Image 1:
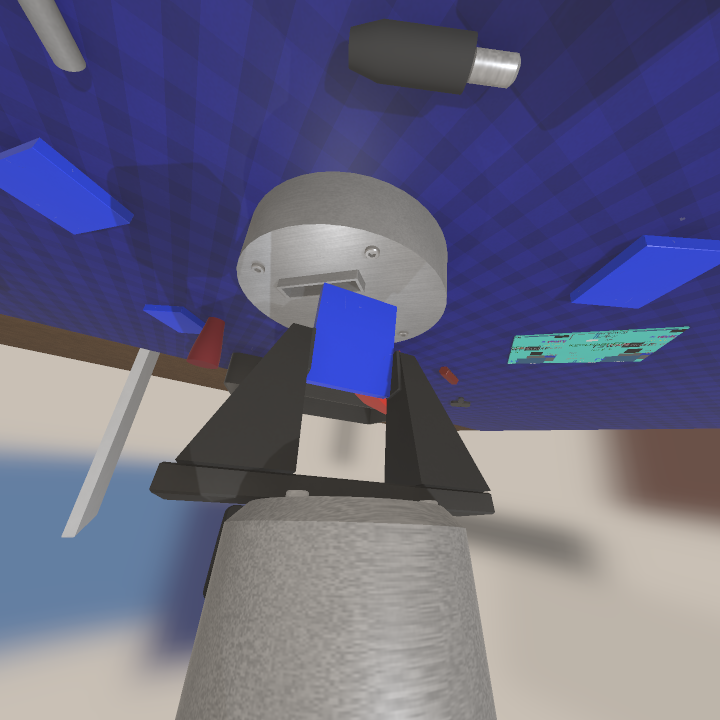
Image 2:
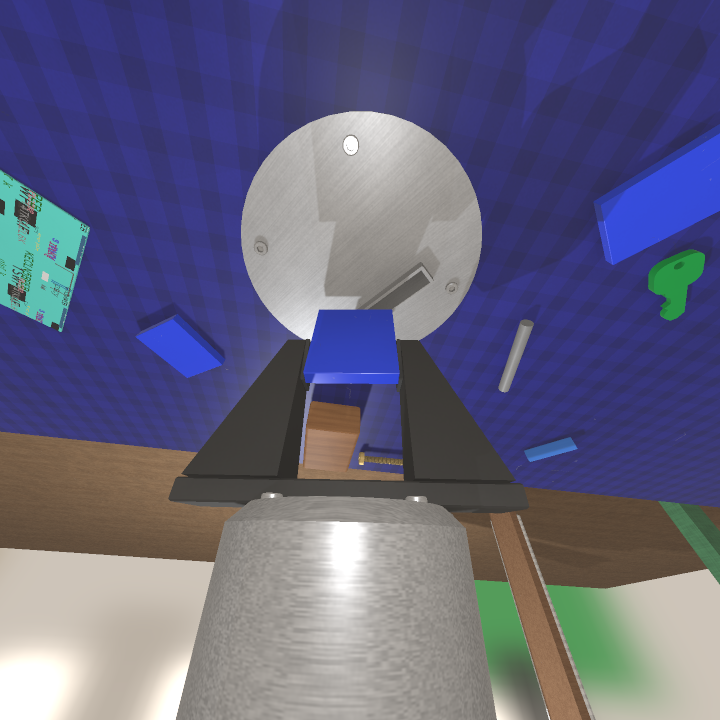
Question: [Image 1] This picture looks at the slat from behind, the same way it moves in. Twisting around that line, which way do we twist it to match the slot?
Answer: Counterclockwise.
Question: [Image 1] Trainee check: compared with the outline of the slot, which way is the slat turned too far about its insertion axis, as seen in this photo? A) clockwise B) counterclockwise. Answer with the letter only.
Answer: A
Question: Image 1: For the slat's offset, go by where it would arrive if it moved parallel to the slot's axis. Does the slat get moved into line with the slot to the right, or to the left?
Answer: left
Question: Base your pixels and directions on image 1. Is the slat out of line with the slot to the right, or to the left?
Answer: right
